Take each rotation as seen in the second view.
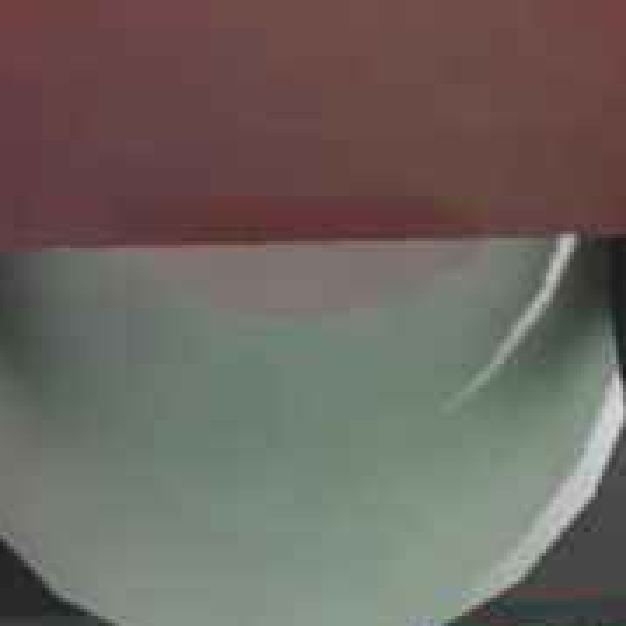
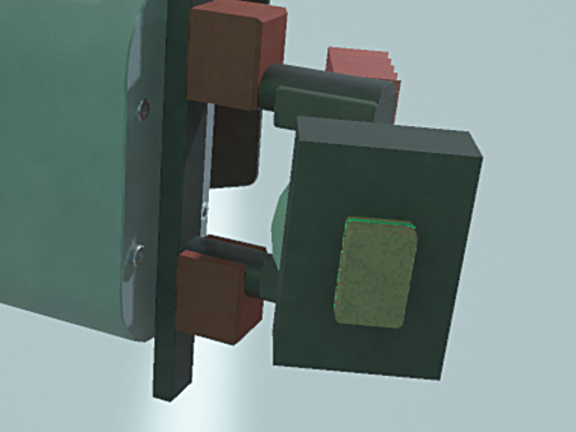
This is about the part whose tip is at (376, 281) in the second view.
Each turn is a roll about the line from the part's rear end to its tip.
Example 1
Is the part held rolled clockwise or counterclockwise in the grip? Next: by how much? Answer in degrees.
1 deg clockwise
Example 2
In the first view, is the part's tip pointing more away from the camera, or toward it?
away
